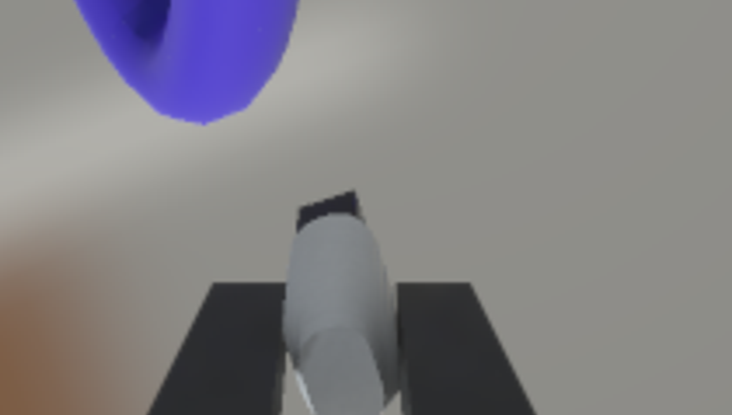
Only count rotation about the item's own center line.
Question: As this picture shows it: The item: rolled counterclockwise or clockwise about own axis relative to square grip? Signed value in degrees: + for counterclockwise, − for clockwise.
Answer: 18
